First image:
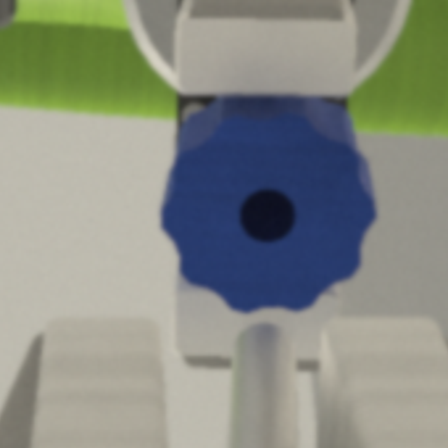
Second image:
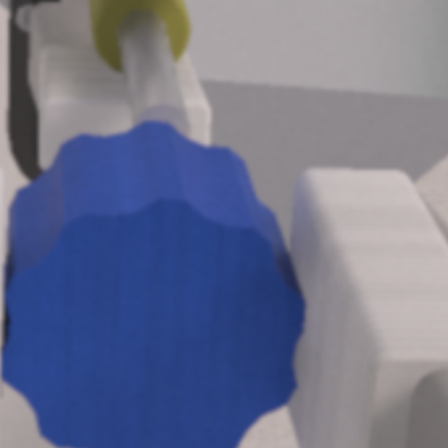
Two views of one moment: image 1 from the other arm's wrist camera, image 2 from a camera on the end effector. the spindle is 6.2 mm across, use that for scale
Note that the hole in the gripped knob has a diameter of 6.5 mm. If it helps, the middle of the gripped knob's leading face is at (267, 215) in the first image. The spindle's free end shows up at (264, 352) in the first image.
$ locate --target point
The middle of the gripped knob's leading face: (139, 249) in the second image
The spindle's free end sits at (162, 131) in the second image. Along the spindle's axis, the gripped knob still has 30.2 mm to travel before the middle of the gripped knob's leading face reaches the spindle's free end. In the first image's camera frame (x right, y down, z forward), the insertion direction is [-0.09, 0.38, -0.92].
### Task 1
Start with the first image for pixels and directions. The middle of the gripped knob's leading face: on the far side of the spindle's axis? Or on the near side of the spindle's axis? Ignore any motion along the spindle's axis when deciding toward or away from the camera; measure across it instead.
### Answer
near side
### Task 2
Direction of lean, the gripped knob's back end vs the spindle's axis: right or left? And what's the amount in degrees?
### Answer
0.0°
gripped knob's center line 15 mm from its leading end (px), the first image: (267, 178)
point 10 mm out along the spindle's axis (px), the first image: (264, 314)
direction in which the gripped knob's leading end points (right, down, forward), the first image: [-0.09, 0.38, -0.92]
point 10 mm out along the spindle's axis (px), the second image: (169, 165)
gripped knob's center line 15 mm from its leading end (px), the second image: (150, 328)
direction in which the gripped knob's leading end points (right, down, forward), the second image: [-0.01, -0.38, 0.93]
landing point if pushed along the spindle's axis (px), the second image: (123, 130)
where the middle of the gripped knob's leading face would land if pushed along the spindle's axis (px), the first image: (266, 312)
